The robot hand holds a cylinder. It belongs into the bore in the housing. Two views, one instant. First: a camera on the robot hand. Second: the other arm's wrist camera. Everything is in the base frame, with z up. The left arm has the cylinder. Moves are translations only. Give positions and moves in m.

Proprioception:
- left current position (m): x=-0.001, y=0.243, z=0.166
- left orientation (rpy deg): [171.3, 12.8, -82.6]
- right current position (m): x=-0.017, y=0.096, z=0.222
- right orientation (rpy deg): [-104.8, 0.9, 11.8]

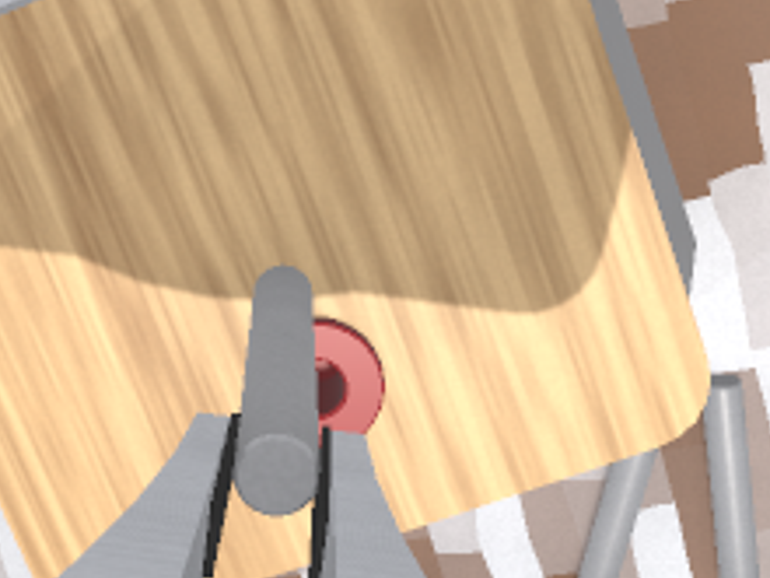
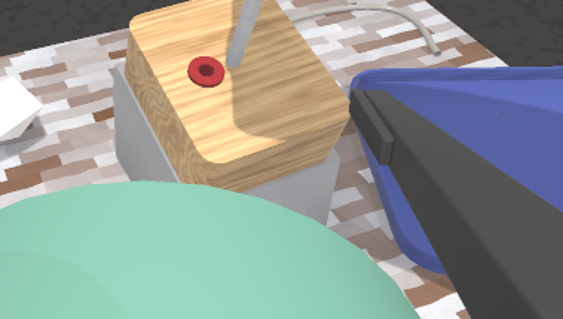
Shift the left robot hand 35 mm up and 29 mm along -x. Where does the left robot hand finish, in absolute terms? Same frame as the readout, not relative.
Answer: x=-0.030, y=0.243, z=0.201
